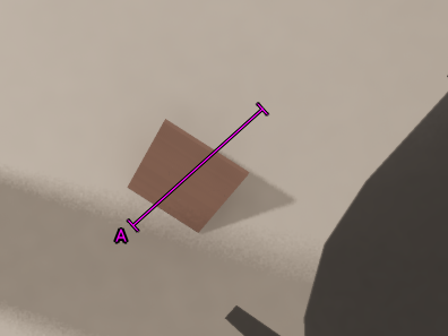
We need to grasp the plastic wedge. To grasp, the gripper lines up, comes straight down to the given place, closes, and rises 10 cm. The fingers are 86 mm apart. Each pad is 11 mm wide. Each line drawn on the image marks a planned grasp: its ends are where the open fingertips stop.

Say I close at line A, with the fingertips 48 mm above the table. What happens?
The fingers miss it, and close on air.
